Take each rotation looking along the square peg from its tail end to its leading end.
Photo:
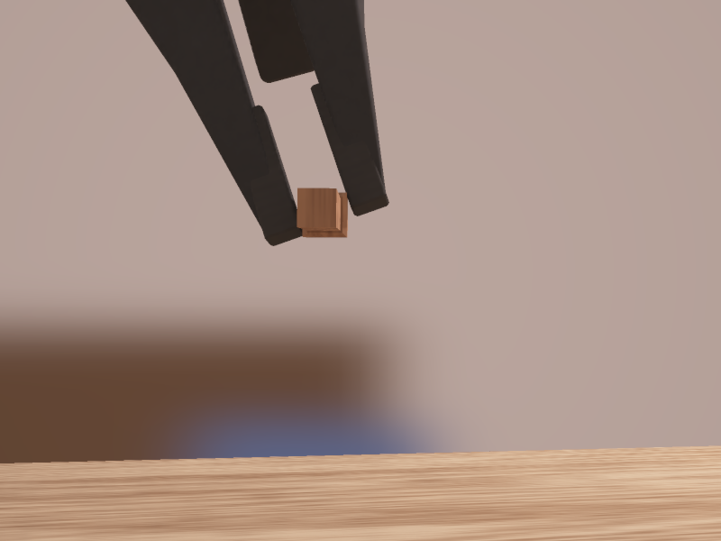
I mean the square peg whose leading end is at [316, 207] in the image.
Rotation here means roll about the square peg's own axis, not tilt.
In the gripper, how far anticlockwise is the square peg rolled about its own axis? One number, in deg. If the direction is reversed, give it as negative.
19.8
